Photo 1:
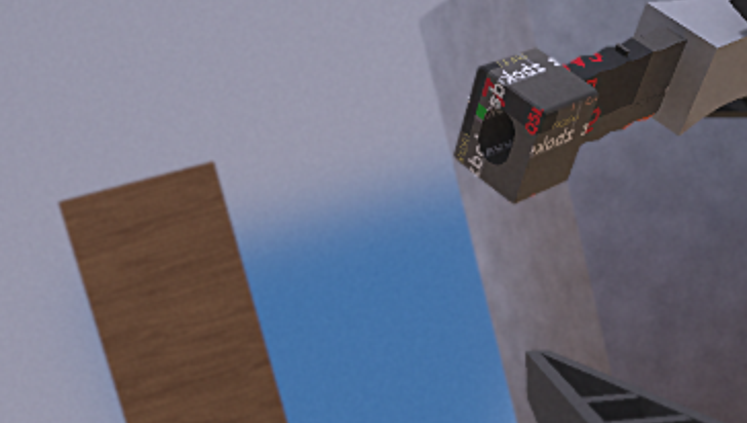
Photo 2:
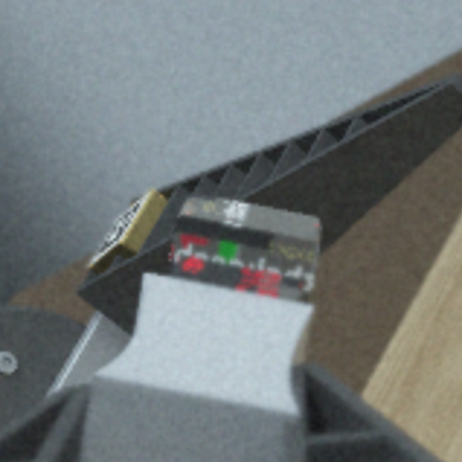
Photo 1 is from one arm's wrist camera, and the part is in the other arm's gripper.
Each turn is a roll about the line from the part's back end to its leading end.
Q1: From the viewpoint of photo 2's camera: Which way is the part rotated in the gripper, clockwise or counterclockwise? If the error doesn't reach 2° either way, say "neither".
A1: Clockwise
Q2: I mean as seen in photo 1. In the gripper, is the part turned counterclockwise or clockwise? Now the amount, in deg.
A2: Counterclockwise, 16.2°
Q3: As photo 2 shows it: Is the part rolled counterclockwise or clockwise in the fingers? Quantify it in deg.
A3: Clockwise, 16.2°
